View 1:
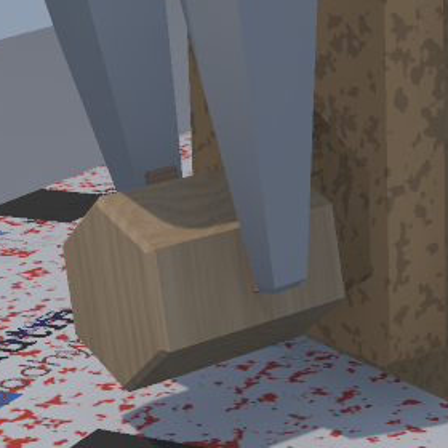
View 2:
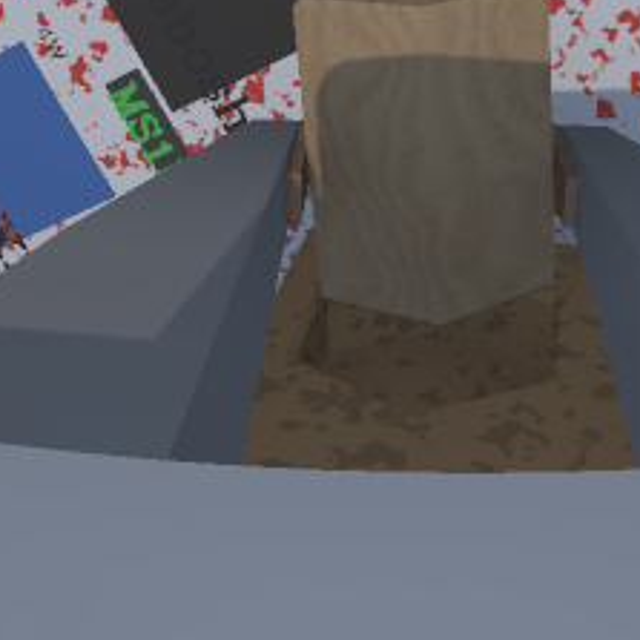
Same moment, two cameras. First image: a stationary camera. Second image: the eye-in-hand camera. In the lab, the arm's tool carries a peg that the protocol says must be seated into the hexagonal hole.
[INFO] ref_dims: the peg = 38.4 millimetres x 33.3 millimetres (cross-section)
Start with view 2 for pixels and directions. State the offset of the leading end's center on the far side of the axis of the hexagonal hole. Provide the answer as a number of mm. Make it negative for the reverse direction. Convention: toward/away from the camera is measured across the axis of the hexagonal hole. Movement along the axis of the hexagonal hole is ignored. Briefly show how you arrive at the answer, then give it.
View 2: leading end at (436, 266), hexagonal hole at (430, 327)
View 1: leading end at (292, 245), hexagonal hole at (315, 207)
Let g be the gap along the axis, d the offset away from view 2's camera, and s the offset to the right in view 2
s ≈ 0.7 mm
In view 2 it looks 9.3 mm out along the axis: 0.84 g + 0.55 d = 9.3
In view 1 it looks 7.0 mm across the axis (down is positive): 0.98 d - 0.19 s = 7.0
Solving: g = 6.3 mm, d = 7.3 mm
Answer: 7.3
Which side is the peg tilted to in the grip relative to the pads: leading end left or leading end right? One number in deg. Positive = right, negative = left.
5
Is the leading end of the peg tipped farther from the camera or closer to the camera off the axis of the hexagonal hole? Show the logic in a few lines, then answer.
If it were straight, the peg would be seen about 60° from end-on
It's seen about 62° from end-on
Its rear end leans 62 - 60 = 2° farther from the camera, so its leading end points closer to the camera
Answer: Closer
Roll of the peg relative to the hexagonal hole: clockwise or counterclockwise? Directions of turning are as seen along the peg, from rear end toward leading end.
Counterclockwise
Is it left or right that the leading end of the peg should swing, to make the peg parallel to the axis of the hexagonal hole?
Left
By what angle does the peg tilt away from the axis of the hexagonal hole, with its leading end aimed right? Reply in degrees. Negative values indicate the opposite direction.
4
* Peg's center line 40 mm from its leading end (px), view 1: (132, 289)
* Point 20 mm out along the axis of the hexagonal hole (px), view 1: (236, 223)
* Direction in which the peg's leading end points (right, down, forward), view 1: [0.76, -0.14, 0.63]
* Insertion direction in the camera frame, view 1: [0.81, -0.11, 0.57]
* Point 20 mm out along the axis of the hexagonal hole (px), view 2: (433, 207)
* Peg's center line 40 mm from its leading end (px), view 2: (421, 10)
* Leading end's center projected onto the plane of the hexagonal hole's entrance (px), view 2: (435, 301)
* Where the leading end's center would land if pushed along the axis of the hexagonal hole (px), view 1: (316, 240)
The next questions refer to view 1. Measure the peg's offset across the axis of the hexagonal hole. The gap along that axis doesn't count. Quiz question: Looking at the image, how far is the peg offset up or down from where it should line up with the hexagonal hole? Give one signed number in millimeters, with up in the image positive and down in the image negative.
-6.9 mm
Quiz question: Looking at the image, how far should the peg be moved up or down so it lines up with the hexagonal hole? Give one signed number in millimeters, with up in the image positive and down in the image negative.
+6.9 mm
